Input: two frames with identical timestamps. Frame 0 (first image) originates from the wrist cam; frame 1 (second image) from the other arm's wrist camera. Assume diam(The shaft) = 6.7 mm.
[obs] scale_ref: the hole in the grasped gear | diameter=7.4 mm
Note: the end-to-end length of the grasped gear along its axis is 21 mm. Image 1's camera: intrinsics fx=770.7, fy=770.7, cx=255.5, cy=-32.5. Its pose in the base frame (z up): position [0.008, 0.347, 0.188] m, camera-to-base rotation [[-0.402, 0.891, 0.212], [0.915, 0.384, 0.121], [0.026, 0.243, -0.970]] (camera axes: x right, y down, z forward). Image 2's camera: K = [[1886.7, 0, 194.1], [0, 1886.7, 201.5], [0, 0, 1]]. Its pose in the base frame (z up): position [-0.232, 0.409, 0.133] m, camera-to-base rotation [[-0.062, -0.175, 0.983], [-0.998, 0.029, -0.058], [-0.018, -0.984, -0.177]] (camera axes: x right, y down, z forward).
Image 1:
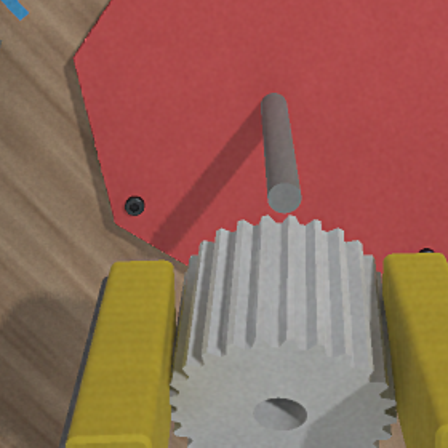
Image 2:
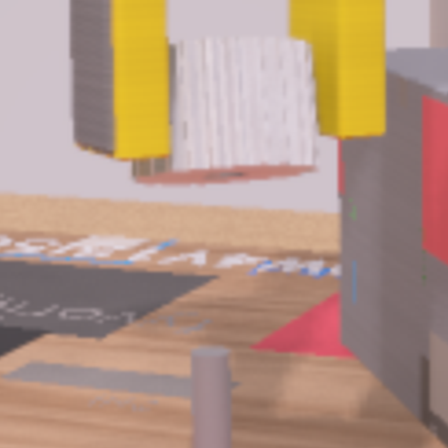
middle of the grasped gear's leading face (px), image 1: (282, 286)
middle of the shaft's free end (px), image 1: (284, 198)
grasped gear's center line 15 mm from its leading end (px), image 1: (281, 375)
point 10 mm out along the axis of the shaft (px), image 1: (287, 226)
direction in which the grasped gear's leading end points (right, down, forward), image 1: [0.05, -0.48, 0.88]
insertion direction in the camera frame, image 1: [-0.03, -0.24, 0.97]
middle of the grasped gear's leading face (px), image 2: (225, 175)
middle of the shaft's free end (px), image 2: (210, 351)
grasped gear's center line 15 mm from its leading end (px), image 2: (219, 86)
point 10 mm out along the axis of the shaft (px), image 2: (209, 294)
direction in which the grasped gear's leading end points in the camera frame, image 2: [0.07, 0.99, -0.08]
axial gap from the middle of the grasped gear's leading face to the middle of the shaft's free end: 30.6 mm
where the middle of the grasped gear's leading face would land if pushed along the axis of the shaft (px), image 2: (228, 353)
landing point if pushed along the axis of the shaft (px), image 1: (273, 187)

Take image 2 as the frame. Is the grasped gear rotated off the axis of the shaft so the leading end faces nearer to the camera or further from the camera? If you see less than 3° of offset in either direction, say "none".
nearer

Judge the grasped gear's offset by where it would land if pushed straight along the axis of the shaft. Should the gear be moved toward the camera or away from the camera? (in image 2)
away from the camera

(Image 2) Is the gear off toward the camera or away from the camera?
toward the camera

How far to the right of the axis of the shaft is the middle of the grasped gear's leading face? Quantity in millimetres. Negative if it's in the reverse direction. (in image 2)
3.1

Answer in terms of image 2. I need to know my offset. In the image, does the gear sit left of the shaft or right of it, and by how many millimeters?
Right of it, 3.1 mm

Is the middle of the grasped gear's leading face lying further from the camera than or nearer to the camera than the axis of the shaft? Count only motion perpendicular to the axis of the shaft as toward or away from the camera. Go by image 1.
nearer

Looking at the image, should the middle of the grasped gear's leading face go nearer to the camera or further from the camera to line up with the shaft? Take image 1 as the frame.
further
